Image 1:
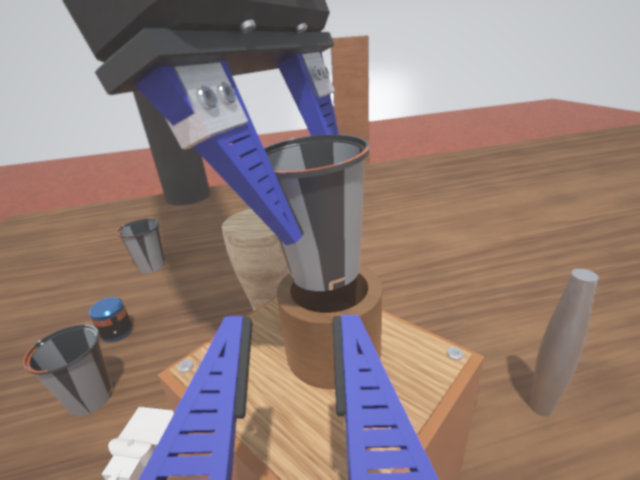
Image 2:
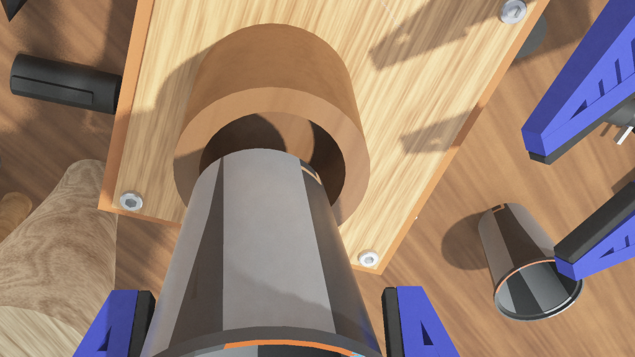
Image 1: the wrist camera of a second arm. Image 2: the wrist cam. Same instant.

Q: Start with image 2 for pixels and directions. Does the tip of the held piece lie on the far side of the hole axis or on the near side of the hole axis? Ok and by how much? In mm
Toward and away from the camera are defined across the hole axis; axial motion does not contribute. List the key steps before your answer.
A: Image 2: tip at (259, 202), hole at (273, 175)
Image 1: tip at (325, 269), hole at (329, 287)
Let g be the gap along the axis, d the offset away from image 2's camera, and s the offset to the right in image 2
s ≈ -2.8 mm
In image 2 it looks 5.9 mm out along the axis: 0.58 g + 0.81 d + 0.02 s = 5.9
In image 1 it looks -1.0 mm across the axis (right is positive): -0.89 d - 0.45 s = -1.0
Solving: g = 6.7 mm, d = 2.5 mm
=> far side, 2.5 mm
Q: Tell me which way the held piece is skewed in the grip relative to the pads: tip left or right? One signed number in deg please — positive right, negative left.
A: -3
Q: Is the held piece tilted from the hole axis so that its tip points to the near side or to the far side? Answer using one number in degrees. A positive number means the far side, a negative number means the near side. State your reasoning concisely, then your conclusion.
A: Tip at (259, 202)
30 mm back along its center line: (261, 314)
If it were straight, that would be at (255, 309)
The difference has a component of 4.9 px to the far side
At about 3.84 px/mm, that's 4.9 / 3.84 = 1.3 mm
Its back end leans asin(1.3 / 30) = 2° that way, so its tip points to the near side
=> -2
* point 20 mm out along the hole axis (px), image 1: (326, 245)
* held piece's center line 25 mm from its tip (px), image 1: (317, 215)
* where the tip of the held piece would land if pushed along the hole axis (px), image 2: (260, 184)
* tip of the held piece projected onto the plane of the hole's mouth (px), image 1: (326, 282)
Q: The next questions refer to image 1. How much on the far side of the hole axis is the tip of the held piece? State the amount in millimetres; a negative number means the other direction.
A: 3.6
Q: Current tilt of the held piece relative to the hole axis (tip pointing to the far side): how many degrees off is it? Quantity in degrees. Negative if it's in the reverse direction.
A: 1
